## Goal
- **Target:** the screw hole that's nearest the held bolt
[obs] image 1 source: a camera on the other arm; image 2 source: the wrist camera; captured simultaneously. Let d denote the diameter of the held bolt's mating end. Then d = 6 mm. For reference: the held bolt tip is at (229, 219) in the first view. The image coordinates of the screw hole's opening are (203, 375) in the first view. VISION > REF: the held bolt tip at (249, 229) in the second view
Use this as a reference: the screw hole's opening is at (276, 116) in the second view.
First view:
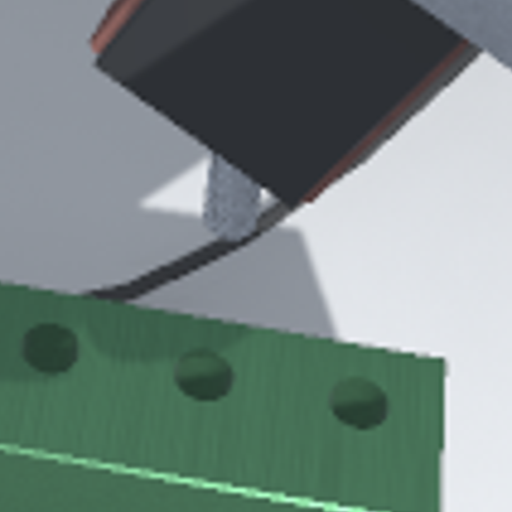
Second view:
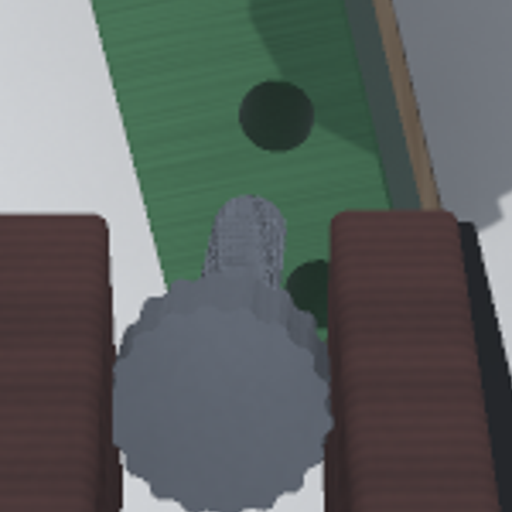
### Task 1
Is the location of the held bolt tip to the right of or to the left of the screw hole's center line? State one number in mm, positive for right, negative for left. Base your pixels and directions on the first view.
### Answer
0

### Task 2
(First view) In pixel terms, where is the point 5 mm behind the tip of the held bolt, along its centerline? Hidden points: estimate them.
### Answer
(233, 188)

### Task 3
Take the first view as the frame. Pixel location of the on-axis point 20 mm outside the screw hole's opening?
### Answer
(222, 267)

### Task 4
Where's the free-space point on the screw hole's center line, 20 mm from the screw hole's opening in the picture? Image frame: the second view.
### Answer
(258, 192)

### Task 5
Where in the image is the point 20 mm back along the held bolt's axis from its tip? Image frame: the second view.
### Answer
(232, 327)

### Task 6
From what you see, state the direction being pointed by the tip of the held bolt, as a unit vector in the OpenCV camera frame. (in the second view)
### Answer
[0.10, -0.19, 0.98]

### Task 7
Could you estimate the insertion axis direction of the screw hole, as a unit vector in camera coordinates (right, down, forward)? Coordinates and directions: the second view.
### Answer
[0.12, -0.22, 0.97]

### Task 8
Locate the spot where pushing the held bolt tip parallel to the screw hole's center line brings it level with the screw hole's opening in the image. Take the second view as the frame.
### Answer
(276, 115)

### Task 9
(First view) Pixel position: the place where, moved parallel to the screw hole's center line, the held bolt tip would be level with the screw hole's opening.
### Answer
(203, 375)

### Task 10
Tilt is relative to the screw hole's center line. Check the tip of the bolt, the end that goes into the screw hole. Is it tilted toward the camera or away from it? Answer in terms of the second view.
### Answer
Away from it

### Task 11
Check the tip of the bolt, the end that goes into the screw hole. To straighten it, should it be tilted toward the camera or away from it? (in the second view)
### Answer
Toward the camera

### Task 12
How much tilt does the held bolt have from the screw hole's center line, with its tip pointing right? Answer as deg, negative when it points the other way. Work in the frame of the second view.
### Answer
-1
